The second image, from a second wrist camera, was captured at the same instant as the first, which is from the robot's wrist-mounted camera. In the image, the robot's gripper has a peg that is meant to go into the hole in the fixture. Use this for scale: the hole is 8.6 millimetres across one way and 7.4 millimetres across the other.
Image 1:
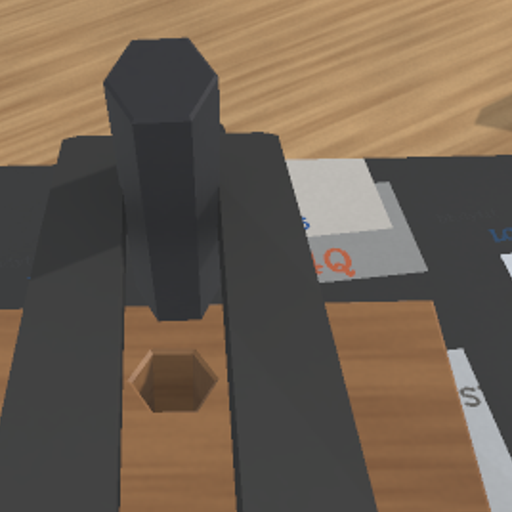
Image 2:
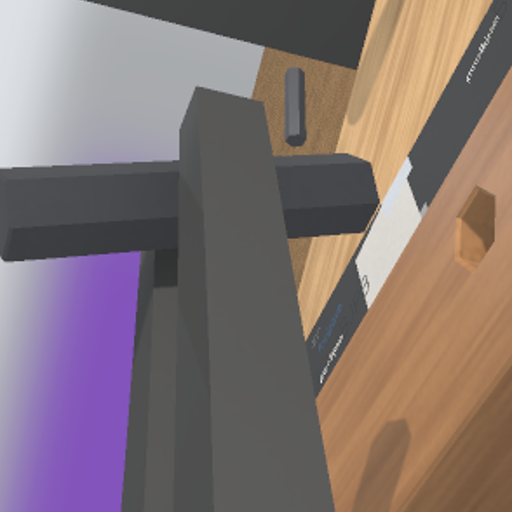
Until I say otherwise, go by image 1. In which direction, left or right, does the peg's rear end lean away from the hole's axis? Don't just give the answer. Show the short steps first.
Leading end at (178, 286)
30 mm back along its center line: (164, 126)
If it were straight, that would be at (174, 28)
The difference has a component of 11.2 px left
At about 12.7 px/mm, that's 11.2 / 12.7 = 0.9 mm
Its rear end leans asin(0.9 / 30) = 2° that way, so its leading end points right
Final answer: left

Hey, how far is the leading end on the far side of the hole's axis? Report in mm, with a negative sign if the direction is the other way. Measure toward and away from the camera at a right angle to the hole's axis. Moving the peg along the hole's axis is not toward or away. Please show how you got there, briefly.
Image 1: leading end at (178, 286), hole at (173, 379)
Image 2: leading end at (357, 192), hole at (474, 228)
Let g be the gap along the axis, d the offset away from image 1's camera, and s the offset to the right in image 1
s ≈ 0.7 mm
In image 1 it looks 8.7 mm out along the axis: 0.64 g + 0.77 d = 8.7
In image 2 it looks 11.7 mm out along the axis: 0.9 g + 0.34 d - 0.28 s = 11.7
Solving: g = 13.0 mm, d = 0.5 mm
Final answer: 0.5

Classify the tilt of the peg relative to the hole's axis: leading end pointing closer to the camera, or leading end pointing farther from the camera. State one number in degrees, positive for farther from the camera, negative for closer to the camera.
21

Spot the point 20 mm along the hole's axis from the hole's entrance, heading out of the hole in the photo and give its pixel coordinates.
(170, 238)

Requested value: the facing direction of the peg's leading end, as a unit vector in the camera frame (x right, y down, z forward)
[0.05, 0.57, 0.82]

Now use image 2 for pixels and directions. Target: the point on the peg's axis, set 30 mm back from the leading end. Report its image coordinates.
(72, 210)

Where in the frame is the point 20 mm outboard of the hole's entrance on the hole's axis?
(290, 185)

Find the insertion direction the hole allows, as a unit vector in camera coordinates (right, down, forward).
[0.96, 0.24, 0.16]

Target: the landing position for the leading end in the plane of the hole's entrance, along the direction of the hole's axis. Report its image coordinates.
(476, 220)

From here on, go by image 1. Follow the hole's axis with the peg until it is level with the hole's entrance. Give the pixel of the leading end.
(180, 375)
